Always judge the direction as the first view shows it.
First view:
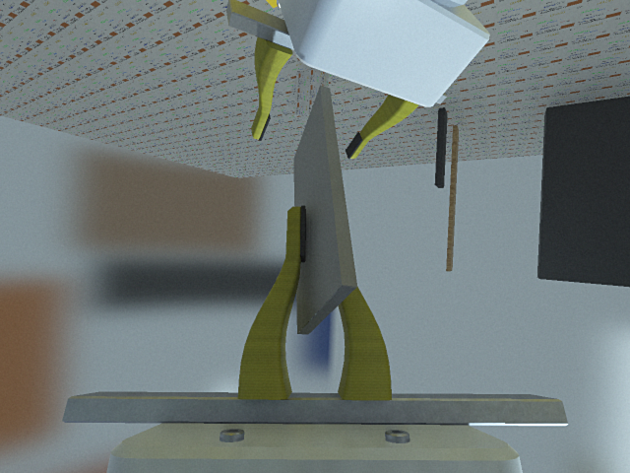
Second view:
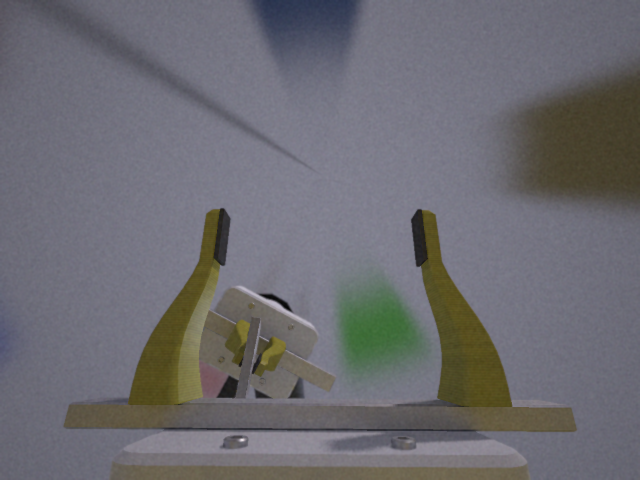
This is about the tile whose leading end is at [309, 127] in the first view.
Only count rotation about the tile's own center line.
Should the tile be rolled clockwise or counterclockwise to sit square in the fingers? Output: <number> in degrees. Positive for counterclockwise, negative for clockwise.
+18.5
